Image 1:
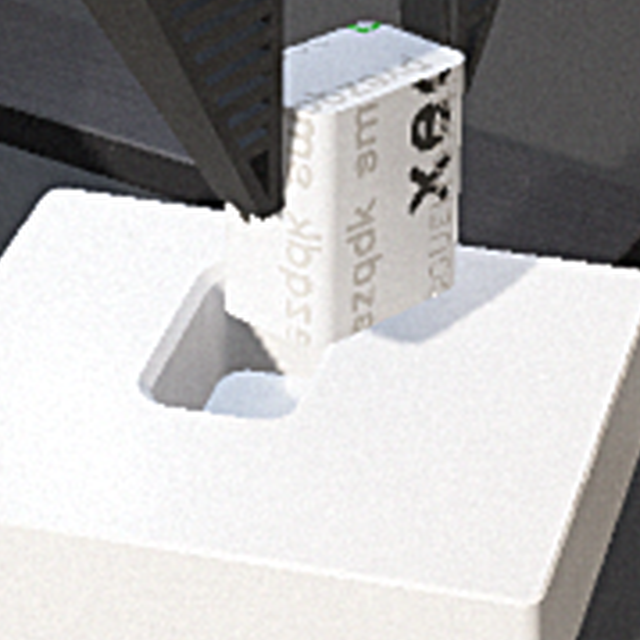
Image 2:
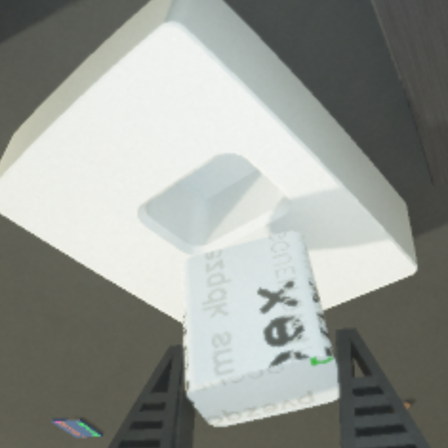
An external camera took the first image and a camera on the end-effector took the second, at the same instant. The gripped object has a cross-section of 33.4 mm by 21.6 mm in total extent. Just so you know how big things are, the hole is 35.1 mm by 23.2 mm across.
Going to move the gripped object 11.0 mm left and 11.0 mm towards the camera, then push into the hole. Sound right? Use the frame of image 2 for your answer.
No. Swing the gripped object's rear end 8° left and 7° away from the camera, pivoting on its leading end. Twist it 26° counterclockwise, as seen from its rear end. Then make that move, and slide it straight in.
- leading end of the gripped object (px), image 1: (341, 293)
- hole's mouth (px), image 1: (250, 336)
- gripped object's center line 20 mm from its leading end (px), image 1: (343, 176)
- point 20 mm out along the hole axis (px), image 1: (241, 234)
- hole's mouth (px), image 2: (212, 209)
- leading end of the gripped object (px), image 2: (248, 271)
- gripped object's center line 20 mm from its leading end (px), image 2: (257, 331)
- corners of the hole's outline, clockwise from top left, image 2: (136, 214), (232, 152), (291, 204), (196, 255)
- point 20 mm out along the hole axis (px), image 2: (205, 270)
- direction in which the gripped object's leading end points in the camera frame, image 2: [-0.14, -0.76, 0.64]
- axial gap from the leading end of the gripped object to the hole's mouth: 11.3 mm
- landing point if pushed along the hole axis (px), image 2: (250, 238)
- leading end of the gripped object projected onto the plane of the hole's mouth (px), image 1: (345, 350)
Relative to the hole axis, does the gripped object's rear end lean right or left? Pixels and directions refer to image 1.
right
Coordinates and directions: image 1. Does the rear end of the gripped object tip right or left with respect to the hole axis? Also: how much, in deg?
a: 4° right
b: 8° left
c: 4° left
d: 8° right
a
